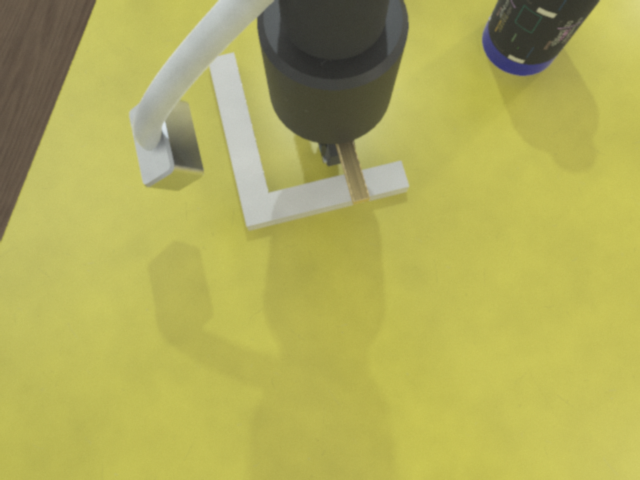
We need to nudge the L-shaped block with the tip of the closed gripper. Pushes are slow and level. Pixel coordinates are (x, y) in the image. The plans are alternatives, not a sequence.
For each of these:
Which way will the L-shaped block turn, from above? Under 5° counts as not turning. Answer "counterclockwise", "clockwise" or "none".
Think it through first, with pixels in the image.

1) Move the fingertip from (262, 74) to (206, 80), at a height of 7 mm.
Center of mass: (281, 161)
Looking along the push, its line passes 70 mm right of the center of mass.
Pushing on the right turns it counterclockwise.
Answer: counterclockwise

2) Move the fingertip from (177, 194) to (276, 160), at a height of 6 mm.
Center of mass: (281, 161)
Looking along the push, its line passes 1 mm left of the center of mass.
That leaves almost no lever to turn it.
Answer: none

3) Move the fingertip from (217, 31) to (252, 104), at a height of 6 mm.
Center of mass: (281, 161)
Looking along the push, its line passes 1 mm right of the center of mass.
That leaves almost no lever to turn it.
Answer: none

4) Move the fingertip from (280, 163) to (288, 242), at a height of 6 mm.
Center of mass: (281, 161)
The line of the push goes through the center of mass.
That leaves almost no lever to turn it.
Answer: none

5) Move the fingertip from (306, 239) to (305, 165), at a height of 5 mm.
Center of mass: (281, 161)
Looking along the push, its line passes 18 mm right of the center of mass.
Pushing on the right turns it counterclockwise.
Answer: counterclockwise
